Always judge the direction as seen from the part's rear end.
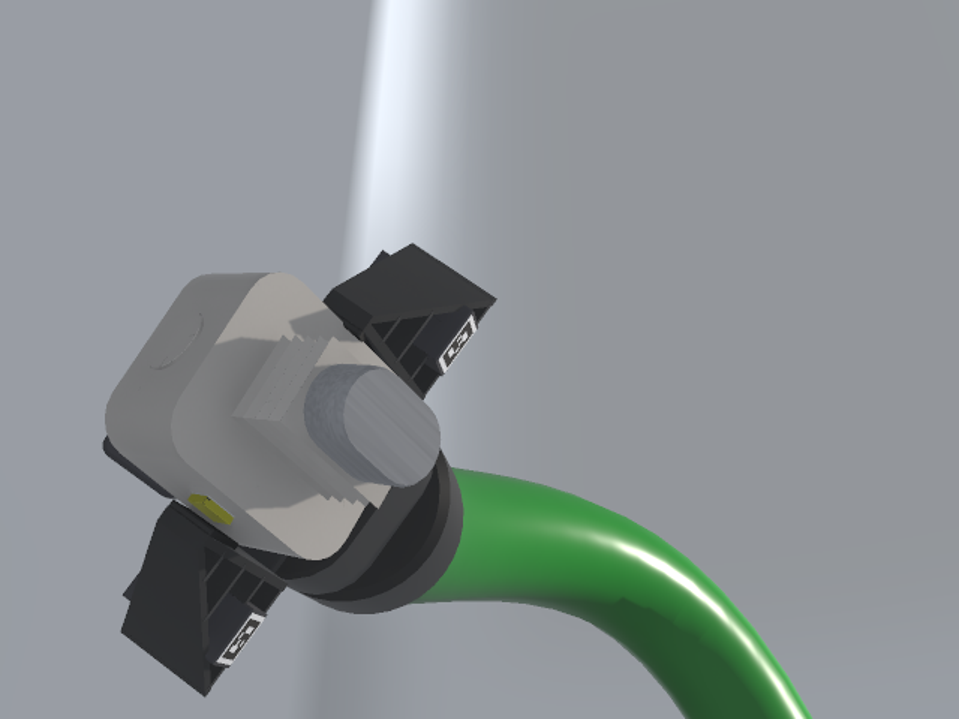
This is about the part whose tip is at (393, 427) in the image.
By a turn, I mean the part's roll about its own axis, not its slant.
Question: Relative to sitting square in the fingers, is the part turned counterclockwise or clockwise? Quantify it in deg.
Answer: Counterclockwise, 3.3°
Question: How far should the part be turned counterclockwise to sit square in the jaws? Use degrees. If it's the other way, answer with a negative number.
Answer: -3.3
